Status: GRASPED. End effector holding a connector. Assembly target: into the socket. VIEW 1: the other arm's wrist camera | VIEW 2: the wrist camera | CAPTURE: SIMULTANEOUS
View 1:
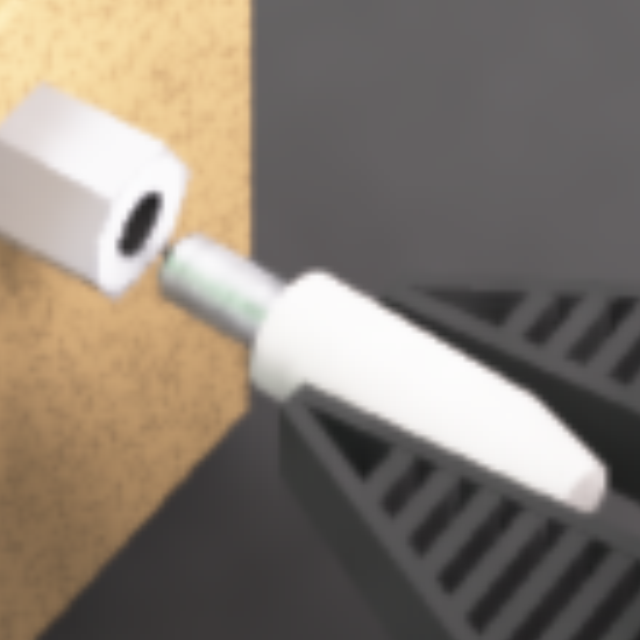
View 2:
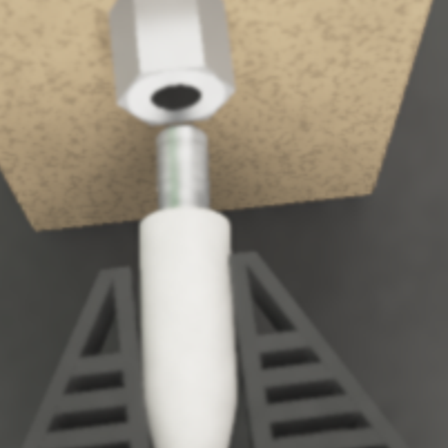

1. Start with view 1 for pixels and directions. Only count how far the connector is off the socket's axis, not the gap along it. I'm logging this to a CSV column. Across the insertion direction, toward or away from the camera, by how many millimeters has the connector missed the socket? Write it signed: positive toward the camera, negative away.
-1.9

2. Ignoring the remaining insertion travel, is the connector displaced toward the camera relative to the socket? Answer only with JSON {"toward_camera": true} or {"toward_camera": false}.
{"toward_camera": false}

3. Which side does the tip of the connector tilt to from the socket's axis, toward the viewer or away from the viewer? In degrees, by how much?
Away, 3°

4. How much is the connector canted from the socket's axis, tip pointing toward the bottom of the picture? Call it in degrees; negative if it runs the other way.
-3

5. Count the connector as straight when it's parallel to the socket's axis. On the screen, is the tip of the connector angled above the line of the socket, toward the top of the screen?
Yes

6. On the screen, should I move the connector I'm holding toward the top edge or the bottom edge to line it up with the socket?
top

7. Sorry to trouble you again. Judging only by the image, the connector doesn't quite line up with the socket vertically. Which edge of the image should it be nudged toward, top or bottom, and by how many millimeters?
Top, 1.3 mm
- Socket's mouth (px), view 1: [139, 223]
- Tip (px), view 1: [174, 262]
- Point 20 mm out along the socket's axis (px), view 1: [365, 343]
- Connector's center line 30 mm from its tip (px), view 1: [500, 456]
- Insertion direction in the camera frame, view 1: [-0.81, -0.48, 0.34]
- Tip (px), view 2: [181, 133]
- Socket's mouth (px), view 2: [176, 97]
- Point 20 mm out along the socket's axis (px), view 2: [195, 273]
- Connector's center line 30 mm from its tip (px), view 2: [190, 402]
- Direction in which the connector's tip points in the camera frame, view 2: [-0.04, -0.97, 0.25]
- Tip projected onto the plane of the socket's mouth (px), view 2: [178, 107]
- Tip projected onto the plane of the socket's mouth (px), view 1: [141, 244]
